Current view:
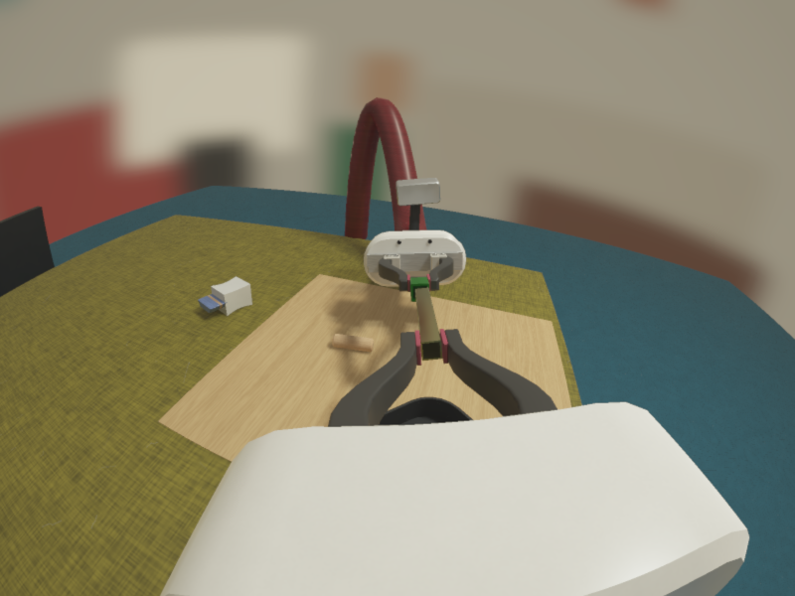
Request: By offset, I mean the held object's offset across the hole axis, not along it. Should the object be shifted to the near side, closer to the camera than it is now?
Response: No

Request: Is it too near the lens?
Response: Yes

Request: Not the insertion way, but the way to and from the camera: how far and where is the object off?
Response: 6 mm too close to the camera

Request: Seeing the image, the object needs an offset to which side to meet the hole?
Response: The left

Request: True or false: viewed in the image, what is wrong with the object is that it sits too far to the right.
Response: True

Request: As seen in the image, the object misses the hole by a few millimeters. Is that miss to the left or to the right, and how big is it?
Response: To the right, 1 mm
